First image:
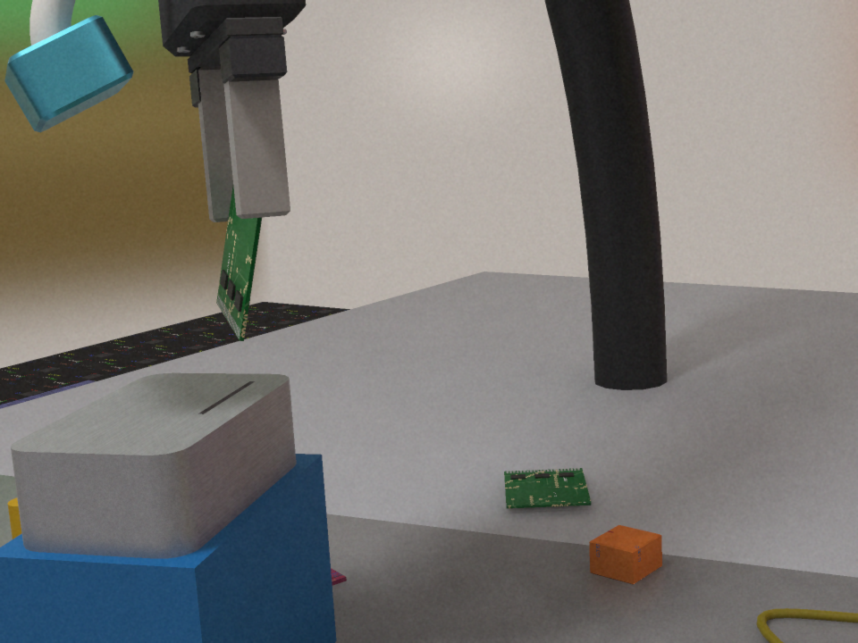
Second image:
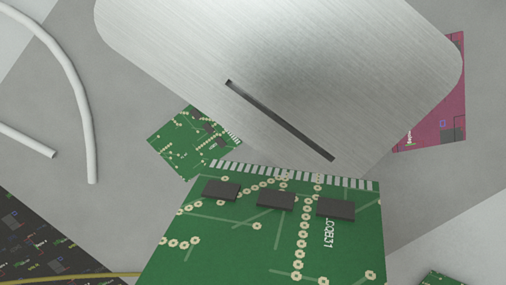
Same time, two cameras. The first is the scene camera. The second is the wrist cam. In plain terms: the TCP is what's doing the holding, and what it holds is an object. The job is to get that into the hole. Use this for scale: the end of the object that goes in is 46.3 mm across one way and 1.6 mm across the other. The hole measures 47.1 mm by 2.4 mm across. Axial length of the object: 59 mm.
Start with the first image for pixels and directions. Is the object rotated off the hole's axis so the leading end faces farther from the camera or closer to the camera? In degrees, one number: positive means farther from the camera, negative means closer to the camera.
+7
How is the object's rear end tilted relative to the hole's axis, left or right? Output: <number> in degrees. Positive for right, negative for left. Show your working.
Leading end at (229, 321)
30 mm back along its center line: (240, 245)
If it were straight, that would be at (222, 243)
The difference has a component of 17.9 px right
At about 2.71 px/mm, that's 17.9 / 2.71 = 6.6 mm
Its rear end leans asin(6.6 / 30) = 13° that way, so its leading end points left
Answer: +13
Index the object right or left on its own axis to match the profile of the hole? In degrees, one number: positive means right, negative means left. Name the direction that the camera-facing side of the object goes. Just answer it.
-35
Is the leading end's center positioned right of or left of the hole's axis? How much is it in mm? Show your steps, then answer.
Leading end at (229, 321), hole at (227, 397)
Gap along the axis ≈ 28.4 mm
Pushed straight in, it lands at (236, 394)
Its miss has a component of 8.6 px right
Scale that way ≈ 2.65 px/mm
Offset = 8.6 / 2.65 = 3.2 mm
Answer: Right, 3.2 mm
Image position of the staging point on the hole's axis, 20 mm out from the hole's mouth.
(223, 345)
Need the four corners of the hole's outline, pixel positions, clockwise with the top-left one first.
(197, 414), (249, 381), (255, 381), (203, 414)
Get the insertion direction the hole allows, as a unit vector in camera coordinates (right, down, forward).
[0.06, 0.98, 0.20]
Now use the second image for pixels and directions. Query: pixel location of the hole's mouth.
(281, 122)
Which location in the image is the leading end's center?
(289, 171)
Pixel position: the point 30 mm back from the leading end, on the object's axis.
(265, 264)
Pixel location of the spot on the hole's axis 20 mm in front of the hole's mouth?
(280, 145)
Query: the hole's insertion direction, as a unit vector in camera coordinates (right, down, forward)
[0.10, -0.40, 0.91]
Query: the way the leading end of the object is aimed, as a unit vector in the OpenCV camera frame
[0.25, -0.56, 0.79]
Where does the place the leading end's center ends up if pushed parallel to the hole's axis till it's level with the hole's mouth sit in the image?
(289, 132)
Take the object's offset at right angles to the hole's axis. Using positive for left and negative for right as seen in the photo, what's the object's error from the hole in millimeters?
-2.7 mm
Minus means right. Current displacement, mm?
-2.7 mm
